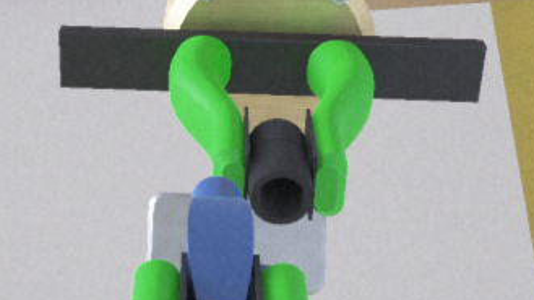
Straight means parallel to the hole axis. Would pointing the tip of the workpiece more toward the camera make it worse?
Yes
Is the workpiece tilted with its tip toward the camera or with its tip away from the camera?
It's tilted 2° with its tip toward the camera.
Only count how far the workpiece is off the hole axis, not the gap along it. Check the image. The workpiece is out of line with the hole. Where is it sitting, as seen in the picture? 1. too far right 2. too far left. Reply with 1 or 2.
2
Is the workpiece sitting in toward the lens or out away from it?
in
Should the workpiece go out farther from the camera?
Yes
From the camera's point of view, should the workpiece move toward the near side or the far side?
Toward the far side.
